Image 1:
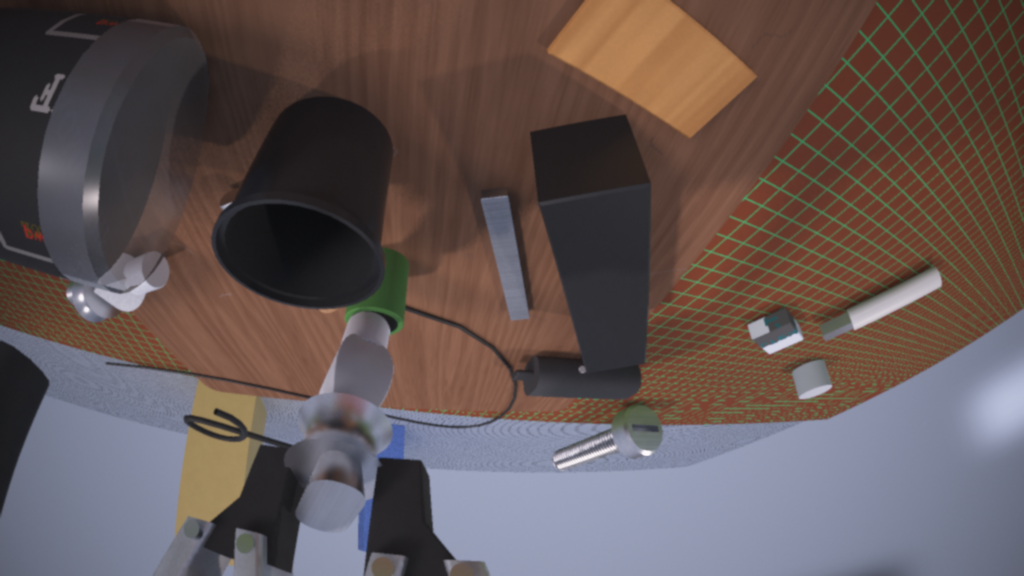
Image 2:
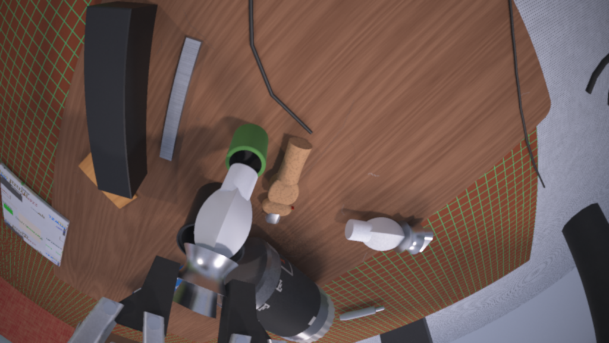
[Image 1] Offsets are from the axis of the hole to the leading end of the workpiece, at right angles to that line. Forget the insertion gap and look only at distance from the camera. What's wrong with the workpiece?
Too close to the camera.

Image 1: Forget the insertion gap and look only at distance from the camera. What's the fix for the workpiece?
Move it away from the camera.

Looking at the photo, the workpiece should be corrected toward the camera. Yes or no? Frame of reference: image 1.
No

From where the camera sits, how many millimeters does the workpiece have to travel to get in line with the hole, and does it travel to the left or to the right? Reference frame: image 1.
1 mm, to the right

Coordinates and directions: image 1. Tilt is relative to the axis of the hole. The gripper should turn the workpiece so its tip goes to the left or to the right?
So the tip goes to the left.

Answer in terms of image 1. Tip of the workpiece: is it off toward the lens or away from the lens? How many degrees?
Away from the lens, 26°

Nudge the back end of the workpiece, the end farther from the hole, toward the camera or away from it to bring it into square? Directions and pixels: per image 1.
Away from it

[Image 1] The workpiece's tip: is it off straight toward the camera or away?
Away, by 26°.
